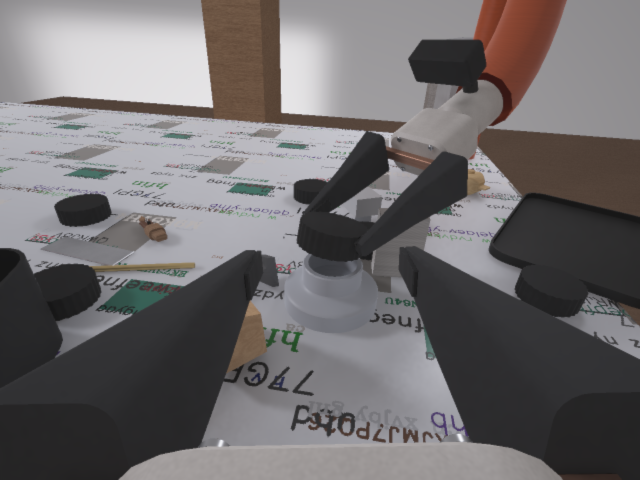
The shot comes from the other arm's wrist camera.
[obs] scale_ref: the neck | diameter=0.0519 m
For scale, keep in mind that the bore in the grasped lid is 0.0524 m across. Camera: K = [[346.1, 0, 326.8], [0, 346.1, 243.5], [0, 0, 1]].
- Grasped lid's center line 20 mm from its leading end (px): (334, 223)
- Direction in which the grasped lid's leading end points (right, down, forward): [-0.19, 0.91, 0.38]

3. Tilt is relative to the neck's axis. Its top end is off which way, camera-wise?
Away from the camera.
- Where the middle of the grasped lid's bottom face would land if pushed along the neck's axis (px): (328, 263)
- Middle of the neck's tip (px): (332, 262)

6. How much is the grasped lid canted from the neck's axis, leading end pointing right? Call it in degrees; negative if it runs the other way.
-8

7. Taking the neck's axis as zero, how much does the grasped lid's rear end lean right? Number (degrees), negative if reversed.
+8
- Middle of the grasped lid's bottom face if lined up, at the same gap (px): (334, 244)
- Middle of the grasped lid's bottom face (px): (329, 246)
